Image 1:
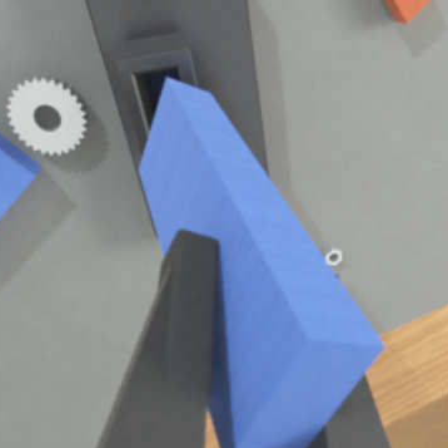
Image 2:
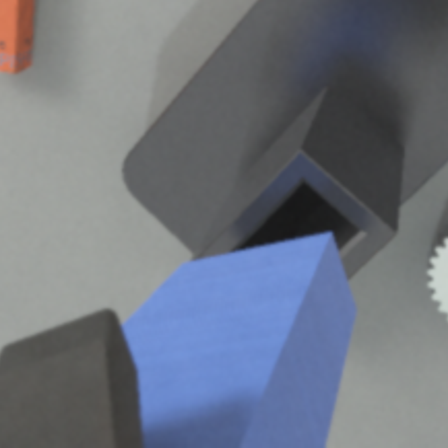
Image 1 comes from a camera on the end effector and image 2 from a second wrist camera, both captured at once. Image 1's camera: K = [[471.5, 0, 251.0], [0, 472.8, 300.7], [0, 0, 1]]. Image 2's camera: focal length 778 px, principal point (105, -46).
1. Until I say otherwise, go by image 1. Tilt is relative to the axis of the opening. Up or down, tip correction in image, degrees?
Down 7°
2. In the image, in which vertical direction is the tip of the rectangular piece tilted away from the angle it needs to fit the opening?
Up
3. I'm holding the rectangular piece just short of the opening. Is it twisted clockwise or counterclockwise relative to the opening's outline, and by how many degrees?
Clockwise, 31 degrees.
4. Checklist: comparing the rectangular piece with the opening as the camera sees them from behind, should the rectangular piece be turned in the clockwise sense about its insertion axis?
No
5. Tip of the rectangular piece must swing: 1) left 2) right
2
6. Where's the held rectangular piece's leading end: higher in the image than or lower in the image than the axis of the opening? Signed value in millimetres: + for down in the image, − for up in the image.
0
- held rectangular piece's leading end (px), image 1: (173, 132)
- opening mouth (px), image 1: (167, 120)
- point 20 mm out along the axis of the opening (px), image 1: (169, 136)
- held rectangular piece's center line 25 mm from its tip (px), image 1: (189, 167)
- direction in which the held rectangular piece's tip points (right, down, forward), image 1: [-0.30, -0.65, 0.70]
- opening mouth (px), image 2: (283, 255)
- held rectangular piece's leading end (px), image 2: (266, 285)
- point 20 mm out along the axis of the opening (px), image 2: (265, 304)
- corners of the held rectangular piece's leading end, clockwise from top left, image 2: (182, 263), (331, 232), (357, 309), (203, 336)
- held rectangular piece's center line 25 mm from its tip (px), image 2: (238, 333)
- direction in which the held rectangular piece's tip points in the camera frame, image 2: [0.38, 0.07, 0.92]
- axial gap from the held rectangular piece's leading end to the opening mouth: 15 mm
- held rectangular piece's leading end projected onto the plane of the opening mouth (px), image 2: (279, 249)
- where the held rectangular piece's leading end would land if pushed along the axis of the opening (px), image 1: (171, 120)
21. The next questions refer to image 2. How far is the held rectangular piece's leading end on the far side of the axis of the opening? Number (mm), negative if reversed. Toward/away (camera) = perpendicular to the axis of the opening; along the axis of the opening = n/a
-1
